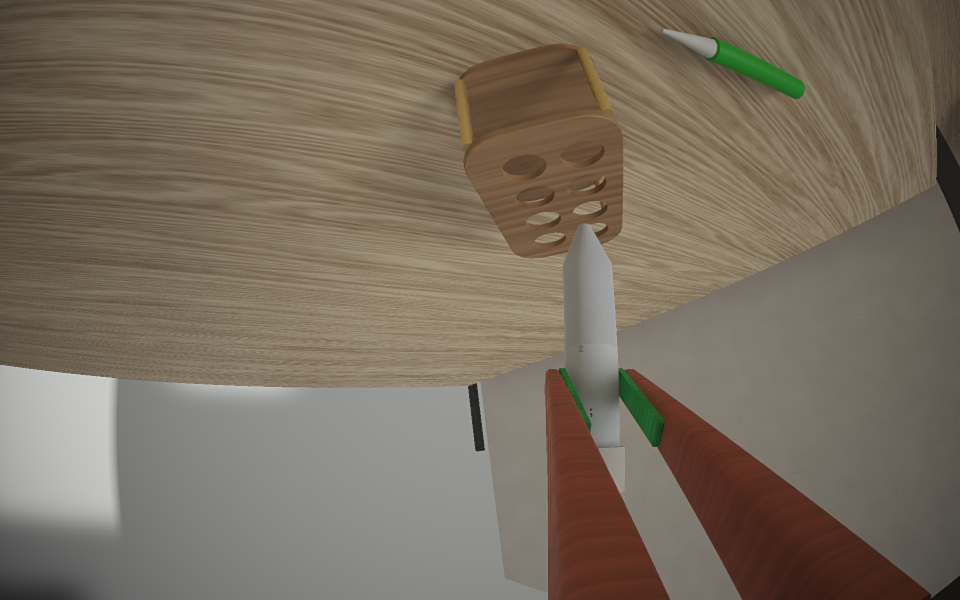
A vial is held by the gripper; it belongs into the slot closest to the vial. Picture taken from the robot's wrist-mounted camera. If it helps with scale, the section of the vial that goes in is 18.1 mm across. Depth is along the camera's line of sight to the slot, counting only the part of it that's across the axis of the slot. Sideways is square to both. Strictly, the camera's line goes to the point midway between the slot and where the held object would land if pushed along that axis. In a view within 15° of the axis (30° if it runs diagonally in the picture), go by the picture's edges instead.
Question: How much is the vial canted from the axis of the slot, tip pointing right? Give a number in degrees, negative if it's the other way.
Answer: +8
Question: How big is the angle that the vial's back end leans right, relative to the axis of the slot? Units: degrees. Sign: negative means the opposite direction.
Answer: -8
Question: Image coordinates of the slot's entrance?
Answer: [582, 154]
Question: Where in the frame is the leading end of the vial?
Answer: [584, 226]
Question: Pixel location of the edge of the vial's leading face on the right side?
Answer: [589, 225]
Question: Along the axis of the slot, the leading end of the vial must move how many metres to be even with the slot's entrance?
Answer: 0.033 m
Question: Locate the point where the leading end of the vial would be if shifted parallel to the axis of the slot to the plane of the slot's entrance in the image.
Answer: [565, 156]
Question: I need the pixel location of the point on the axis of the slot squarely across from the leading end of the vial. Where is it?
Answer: [602, 224]
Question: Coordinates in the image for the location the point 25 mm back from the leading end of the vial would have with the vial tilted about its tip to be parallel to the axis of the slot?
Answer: [598, 288]
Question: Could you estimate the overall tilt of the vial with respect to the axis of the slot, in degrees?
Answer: 8
